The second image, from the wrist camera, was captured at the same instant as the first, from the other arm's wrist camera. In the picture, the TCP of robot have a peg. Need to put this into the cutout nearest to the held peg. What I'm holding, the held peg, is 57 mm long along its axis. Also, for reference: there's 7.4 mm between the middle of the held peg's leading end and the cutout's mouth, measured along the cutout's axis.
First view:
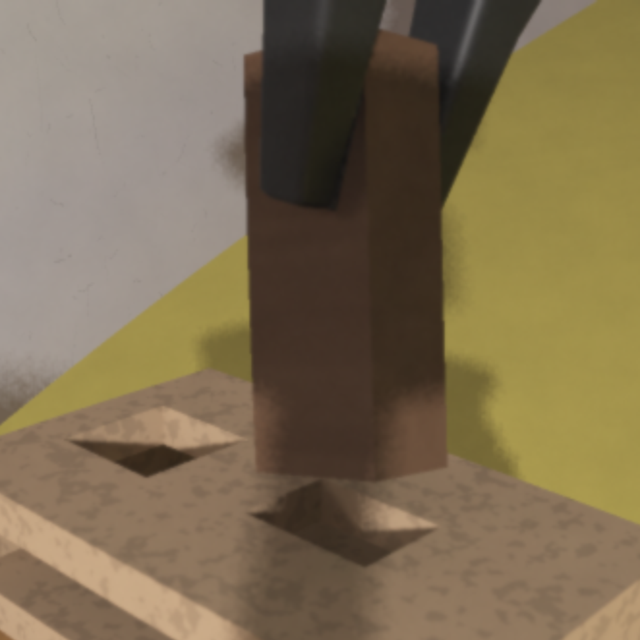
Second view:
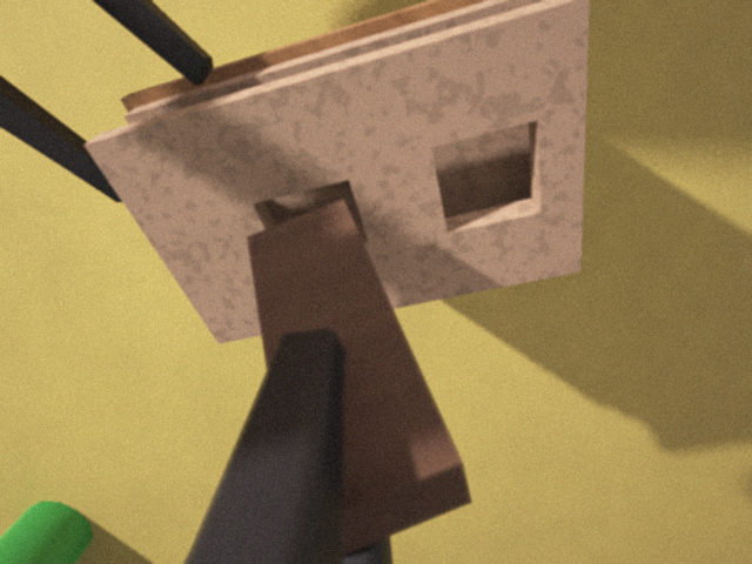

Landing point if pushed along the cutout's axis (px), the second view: (311, 227)
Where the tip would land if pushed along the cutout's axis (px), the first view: (348, 519)
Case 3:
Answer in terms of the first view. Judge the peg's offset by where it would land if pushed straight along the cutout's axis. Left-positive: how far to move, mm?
0.9 mm
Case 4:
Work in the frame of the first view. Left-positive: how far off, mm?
-0.9 mm
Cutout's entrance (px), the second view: (312, 223)
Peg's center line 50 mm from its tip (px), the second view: (375, 465)
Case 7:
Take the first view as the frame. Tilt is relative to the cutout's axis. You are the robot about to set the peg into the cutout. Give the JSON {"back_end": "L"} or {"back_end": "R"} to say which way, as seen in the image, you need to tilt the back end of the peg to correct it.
{"back_end": "R"}
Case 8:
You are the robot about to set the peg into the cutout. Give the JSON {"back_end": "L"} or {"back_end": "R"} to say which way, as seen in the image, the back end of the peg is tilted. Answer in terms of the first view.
{"back_end": "L"}
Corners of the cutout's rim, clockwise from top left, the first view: (243, 512), (322, 478), (441, 526), (365, 567)
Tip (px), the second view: (307, 244)
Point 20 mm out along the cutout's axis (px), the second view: (301, 276)
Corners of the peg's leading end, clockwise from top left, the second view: (246, 236), (343, 199), (361, 252), (275, 285)
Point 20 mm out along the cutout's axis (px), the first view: (348, 381)
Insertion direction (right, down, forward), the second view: [0.00, -0.62, 0.79]
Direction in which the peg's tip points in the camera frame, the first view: [0.02, 0.98, 0.21]
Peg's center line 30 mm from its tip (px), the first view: (344, 244)
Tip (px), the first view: (351, 469)
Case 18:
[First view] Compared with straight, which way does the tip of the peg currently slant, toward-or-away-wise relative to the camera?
Toward the camera
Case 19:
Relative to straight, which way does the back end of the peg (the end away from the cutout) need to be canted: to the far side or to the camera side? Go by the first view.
Camera side
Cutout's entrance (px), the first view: (341, 519)
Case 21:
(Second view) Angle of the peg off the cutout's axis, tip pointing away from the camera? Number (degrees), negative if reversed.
-1
